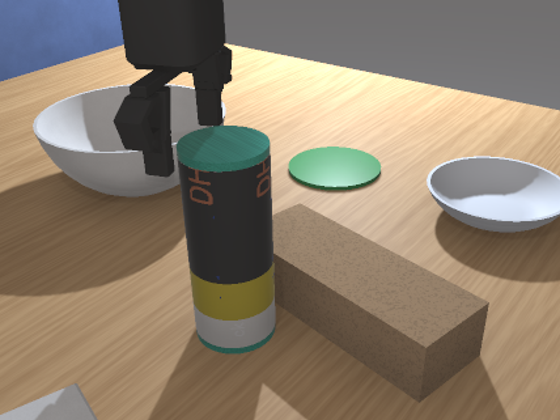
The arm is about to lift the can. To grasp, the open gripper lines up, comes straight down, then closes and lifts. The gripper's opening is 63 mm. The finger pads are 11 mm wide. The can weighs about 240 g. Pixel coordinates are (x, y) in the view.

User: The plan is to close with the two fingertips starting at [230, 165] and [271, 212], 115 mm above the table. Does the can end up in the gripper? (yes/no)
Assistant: no
